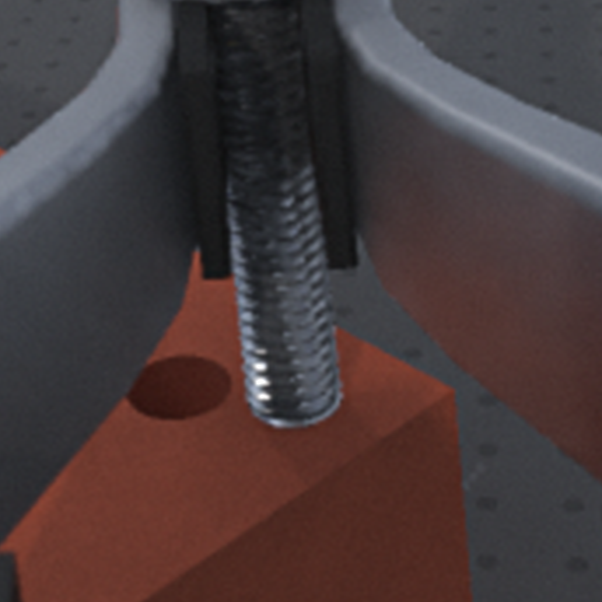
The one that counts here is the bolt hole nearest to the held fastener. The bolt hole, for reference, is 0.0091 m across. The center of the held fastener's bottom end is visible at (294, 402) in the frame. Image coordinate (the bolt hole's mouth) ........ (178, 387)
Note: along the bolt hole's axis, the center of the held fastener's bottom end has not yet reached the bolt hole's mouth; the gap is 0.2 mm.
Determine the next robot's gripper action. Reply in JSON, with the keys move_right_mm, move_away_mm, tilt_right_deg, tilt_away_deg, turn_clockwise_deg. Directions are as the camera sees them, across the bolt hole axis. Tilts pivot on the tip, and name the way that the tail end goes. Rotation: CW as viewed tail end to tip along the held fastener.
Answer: {"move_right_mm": -9.6, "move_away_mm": 4.0, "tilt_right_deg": 0, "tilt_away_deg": 0, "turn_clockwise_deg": 0}
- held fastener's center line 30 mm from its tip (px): (259, 70)
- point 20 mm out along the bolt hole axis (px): (153, 174)
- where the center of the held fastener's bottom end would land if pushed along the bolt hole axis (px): (295, 403)
